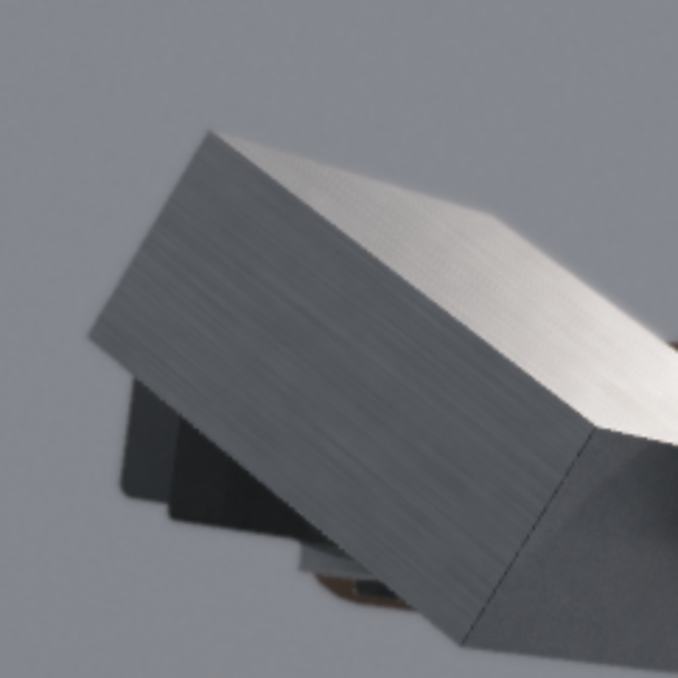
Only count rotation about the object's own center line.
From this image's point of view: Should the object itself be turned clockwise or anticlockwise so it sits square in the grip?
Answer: anticlockwise

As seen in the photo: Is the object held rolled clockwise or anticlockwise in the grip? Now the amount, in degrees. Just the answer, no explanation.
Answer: clockwise, 29°

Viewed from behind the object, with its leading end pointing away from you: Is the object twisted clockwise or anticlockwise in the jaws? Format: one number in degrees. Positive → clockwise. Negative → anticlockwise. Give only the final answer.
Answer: -29

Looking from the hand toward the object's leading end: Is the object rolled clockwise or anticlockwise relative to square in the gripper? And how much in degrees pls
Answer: anticlockwise, 29°
